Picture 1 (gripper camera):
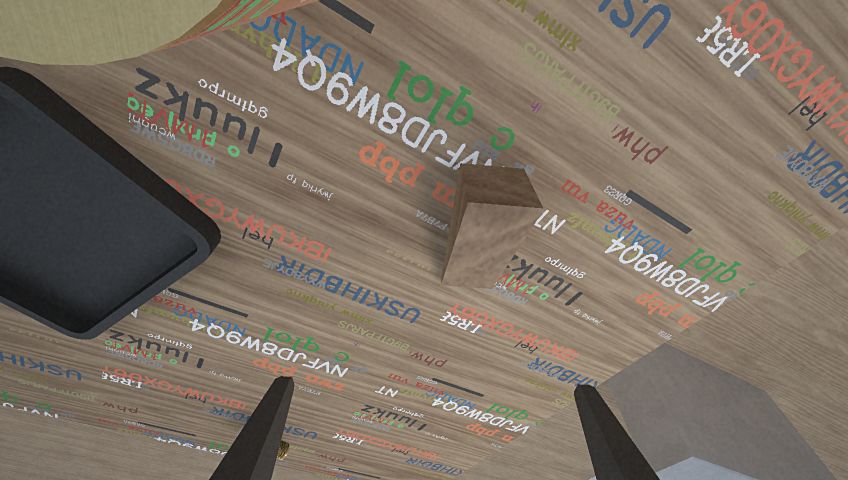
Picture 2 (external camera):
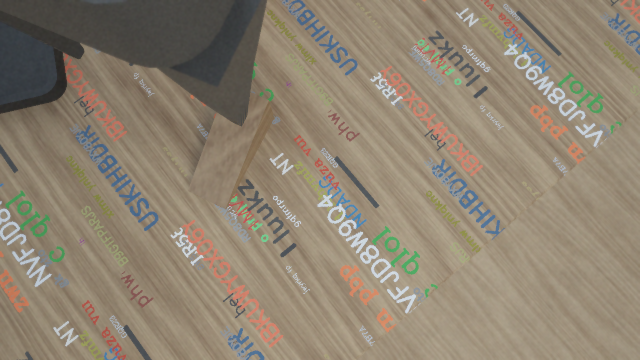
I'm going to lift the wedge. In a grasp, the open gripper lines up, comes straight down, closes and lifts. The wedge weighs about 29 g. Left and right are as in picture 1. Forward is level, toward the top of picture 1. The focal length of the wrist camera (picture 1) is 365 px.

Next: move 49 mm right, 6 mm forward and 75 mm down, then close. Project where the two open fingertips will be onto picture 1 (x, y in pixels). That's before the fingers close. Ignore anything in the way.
(438, 231) and (628, 239)

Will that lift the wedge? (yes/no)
yes
